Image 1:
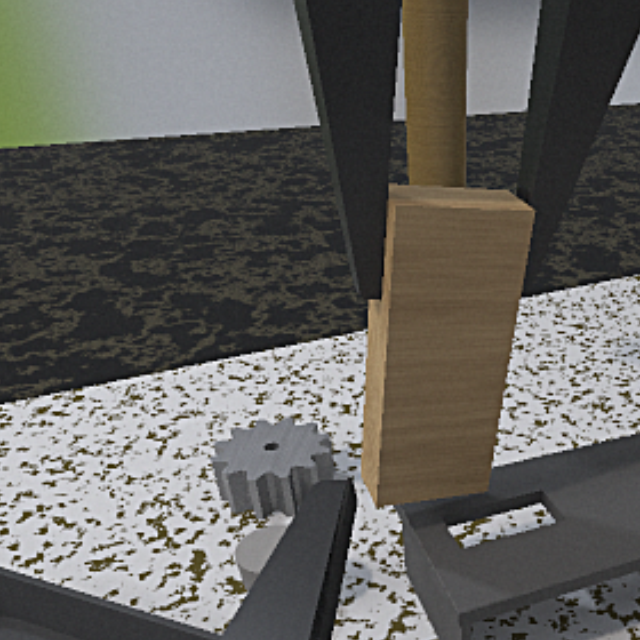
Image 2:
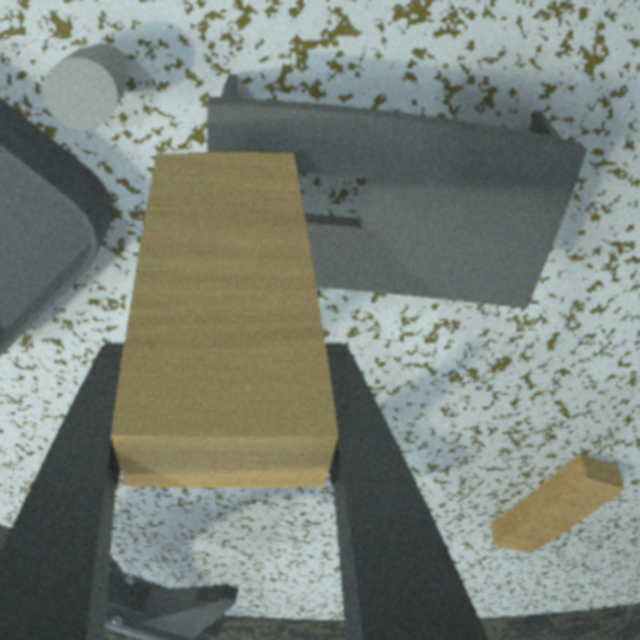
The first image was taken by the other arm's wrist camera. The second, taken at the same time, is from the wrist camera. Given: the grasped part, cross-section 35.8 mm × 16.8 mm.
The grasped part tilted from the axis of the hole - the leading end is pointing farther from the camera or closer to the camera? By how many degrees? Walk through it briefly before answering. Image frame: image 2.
Leading end at [224, 179]
50 mm back along its center line: [224, 309]
If it were straight, that would be at [195, 299]
The difference has a component of 7.3 px farther from the camera
At about 3.63 px/mm, that's 7.3 / 3.63 = 2.0 mm
Its rear end leans asin(2.0 / 50) = 2° that way, so its leading end points closer to the camera
Answer: 2 degrees closer
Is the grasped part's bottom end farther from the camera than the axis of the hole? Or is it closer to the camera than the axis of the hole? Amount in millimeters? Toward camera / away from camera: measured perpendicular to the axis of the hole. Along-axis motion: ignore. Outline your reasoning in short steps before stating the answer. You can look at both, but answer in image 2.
Image 2: leading end at [224, 179], hole at [304, 198]
Image 1: leading end at [424, 483], hole at [503, 517]
Let g be the gap along the axis, d the offset away from image 2's camera, and s the offset to the right in image 2
s ≈ -22.9 mm
In image 2 it looks -4.6 mm out along the axis: 0.51 g + 0.85 d + 0.11 s = -4.6
In image 1 it looks 10.1 mm out along the axis: 0.79 g - 0.58 d + 0.23 s = 10.1
Solving: g = 12.3 mm, d = -9.8 mm
Answer: 9.8 mm closer
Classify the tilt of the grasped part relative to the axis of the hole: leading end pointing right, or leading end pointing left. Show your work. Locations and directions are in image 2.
Leading end at [224, 179]
50 mm back along its center line: [224, 309]
If it were straight, that would be at [195, 299]
The difference has a component of 29.6 px right
At about 4.86 px/mm, that's 29.6 / 4.86 = 6.1 mm
Its rear end leans asin(6.1 / 50) = 7° that way, so its leading end points left
Answer: left
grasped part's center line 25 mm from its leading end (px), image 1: [432, 414]
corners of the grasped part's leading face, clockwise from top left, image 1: [360, 474], [467, 461], [487, 491], [376, 507]
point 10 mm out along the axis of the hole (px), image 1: [504, 492]
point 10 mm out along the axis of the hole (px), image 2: [303, 216]
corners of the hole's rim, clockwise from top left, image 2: [243, 167], [369, 178], [361, 228], [242, 217]
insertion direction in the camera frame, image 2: [0.12, -0.71, 0.70]
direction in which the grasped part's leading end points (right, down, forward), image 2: [0.00, -0.75, 0.67]
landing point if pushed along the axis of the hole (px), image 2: [229, 158]
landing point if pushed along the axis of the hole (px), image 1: [426, 514]
